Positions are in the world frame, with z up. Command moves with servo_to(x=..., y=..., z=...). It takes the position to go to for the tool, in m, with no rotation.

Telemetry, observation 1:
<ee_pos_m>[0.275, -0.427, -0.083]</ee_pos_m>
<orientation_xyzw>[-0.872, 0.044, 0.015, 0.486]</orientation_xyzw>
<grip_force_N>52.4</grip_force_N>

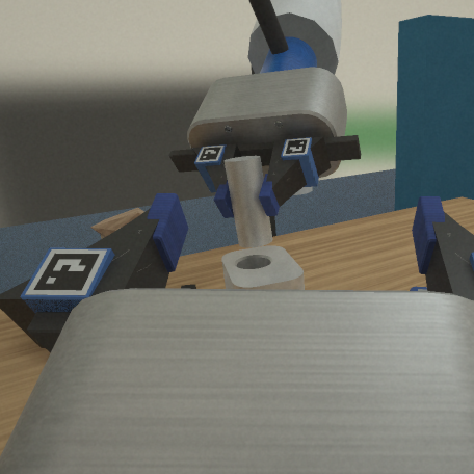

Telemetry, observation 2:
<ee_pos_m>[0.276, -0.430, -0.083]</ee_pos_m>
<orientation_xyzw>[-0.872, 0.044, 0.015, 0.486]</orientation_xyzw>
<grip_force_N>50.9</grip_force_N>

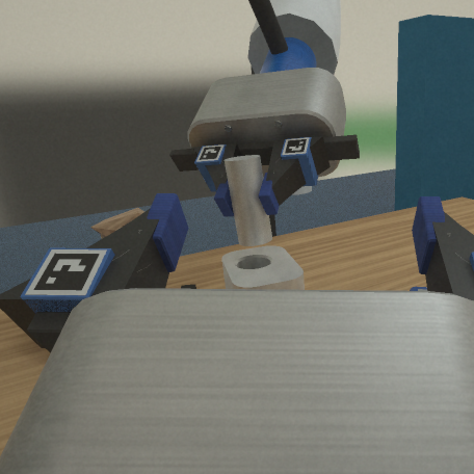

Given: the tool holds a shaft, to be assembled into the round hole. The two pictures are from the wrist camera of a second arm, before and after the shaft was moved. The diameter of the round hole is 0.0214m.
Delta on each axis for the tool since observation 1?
[0.001, -0.003, 0.000]

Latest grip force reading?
50.9 N

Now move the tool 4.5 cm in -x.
servo_to(x=0.231, y=-0.430, z=-0.083)
